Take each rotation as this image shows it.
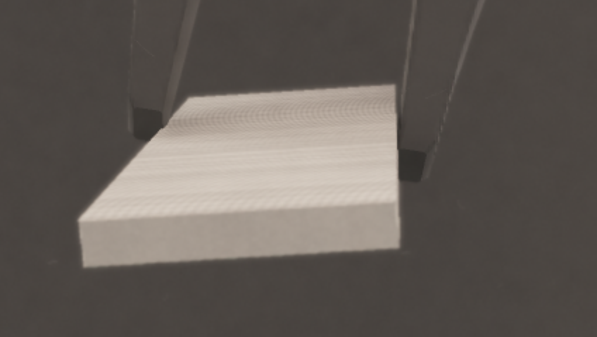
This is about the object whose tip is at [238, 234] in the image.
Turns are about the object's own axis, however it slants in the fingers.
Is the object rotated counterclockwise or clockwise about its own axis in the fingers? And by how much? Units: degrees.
13 degrees counterclockwise
